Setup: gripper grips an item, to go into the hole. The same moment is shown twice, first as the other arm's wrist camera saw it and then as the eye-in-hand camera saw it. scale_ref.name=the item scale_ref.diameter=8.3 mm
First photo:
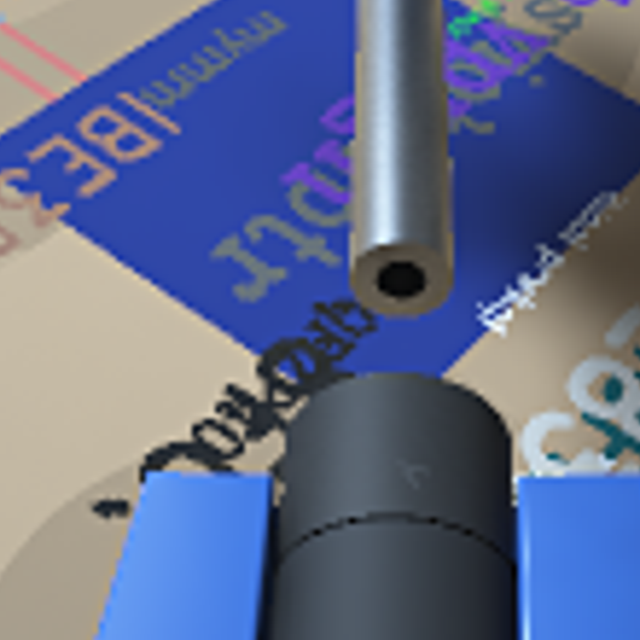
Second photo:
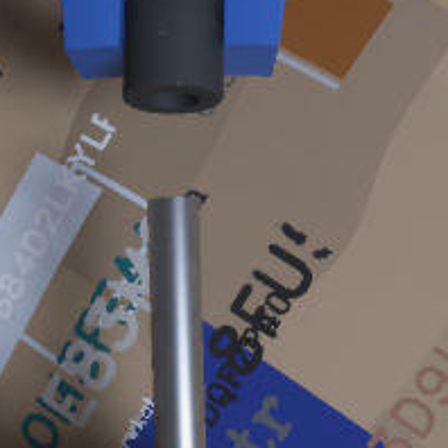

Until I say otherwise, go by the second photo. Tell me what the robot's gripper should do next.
It's lined up and straight, so push it straight in.

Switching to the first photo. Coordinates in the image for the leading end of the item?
(401, 280)

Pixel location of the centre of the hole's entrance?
(398, 444)

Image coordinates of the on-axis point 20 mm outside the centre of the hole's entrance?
(402, 253)

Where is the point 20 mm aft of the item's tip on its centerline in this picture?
(400, 126)

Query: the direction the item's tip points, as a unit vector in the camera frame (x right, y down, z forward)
[0.03, 0.60, -0.80]

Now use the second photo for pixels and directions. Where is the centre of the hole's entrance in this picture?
(173, 100)

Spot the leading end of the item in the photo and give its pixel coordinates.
(173, 200)

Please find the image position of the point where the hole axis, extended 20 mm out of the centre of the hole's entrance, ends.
(172, 218)

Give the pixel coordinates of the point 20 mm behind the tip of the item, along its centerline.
(176, 324)

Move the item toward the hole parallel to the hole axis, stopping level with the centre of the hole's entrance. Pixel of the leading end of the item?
(173, 100)

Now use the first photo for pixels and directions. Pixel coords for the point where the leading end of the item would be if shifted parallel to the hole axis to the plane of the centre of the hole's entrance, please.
(397, 444)
